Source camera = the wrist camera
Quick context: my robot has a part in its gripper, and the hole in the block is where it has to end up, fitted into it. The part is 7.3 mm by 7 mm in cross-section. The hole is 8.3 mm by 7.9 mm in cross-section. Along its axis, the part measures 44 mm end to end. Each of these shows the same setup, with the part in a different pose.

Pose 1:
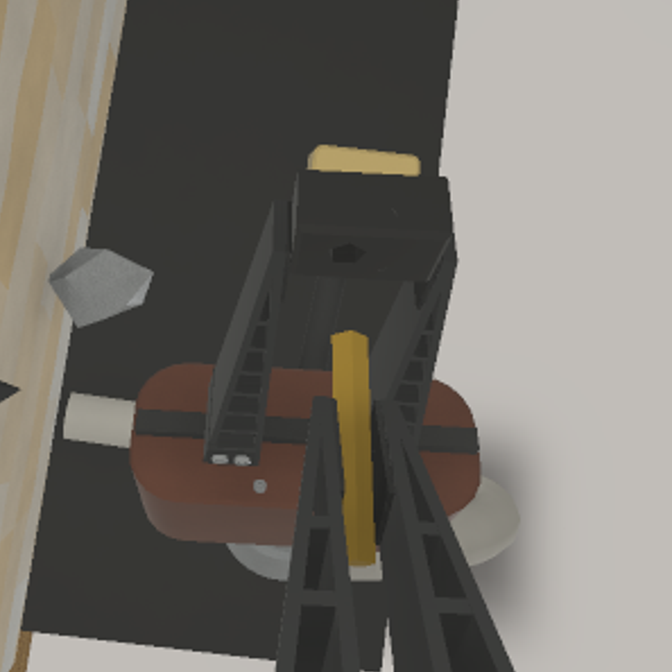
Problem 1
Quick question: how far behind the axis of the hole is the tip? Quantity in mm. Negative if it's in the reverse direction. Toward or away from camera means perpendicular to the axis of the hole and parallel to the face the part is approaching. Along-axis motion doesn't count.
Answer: 0.0
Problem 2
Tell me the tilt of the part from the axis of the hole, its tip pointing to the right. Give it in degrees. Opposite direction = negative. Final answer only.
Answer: 0
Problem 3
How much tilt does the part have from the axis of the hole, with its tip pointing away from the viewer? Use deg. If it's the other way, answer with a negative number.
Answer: 0
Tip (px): [348, 338]
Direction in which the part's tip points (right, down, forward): [0.05, -0.88, 0.47]

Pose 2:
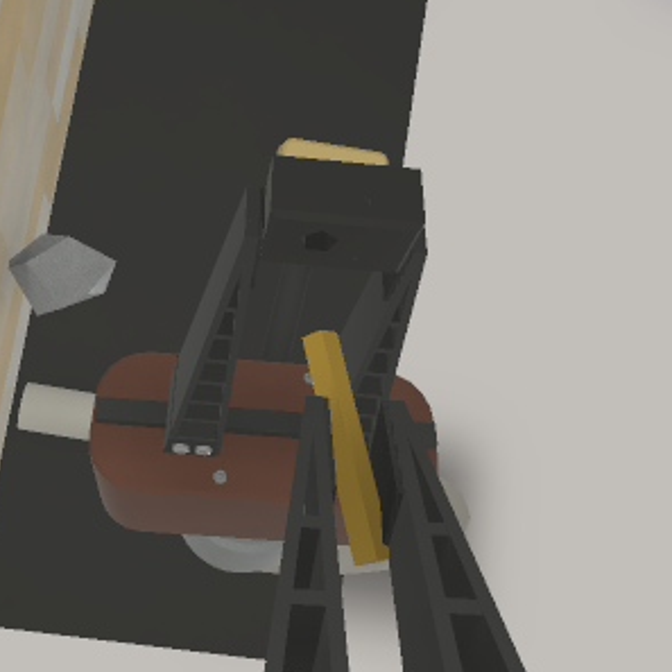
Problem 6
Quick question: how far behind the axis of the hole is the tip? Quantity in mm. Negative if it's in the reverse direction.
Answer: 0.4
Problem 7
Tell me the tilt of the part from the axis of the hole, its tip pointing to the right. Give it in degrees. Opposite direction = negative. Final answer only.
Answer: -12
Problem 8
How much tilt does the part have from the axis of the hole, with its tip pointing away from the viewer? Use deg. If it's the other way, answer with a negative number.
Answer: -4
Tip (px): [318, 337]
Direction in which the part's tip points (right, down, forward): [-0.17, -0.89, 0.42]

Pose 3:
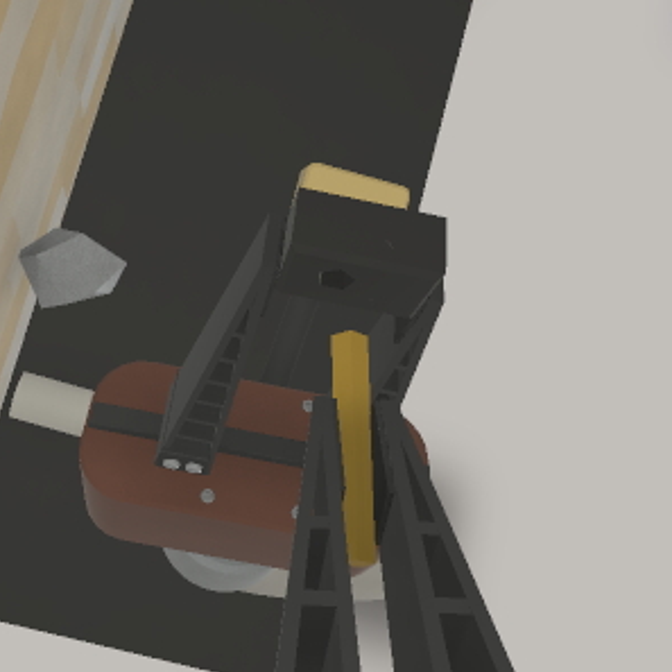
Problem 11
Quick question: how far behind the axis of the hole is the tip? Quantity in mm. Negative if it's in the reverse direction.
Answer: -0.1
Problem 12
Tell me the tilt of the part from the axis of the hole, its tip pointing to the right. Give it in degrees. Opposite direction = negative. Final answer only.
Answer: -6
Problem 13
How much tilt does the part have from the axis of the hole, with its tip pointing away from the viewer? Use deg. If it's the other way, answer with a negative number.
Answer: -1
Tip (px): [349, 338]
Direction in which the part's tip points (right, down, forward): [0.05, -0.88, 0.47]

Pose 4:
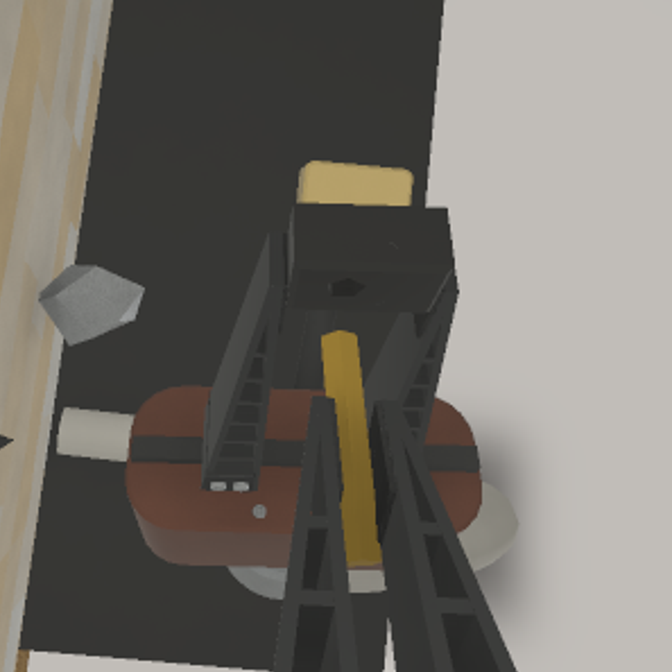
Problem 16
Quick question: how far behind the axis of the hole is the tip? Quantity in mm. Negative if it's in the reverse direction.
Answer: -0.4
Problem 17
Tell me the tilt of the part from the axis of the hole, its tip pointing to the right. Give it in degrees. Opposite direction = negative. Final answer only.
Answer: -3
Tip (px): [338, 338]
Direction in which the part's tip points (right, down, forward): [-0.02, -0.88, 0.47]
